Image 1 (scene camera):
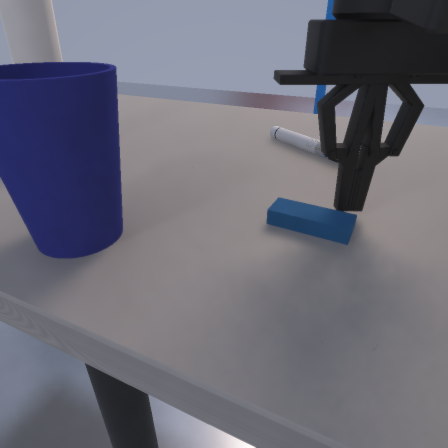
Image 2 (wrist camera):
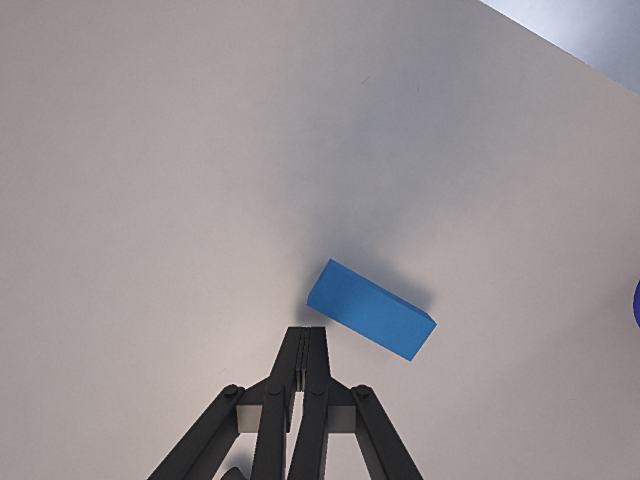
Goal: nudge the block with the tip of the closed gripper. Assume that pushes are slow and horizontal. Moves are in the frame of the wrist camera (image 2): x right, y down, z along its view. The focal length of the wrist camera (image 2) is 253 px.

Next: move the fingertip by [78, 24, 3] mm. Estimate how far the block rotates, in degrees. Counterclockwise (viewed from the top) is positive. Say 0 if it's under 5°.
0

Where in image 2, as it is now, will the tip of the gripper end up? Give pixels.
[452, 377]
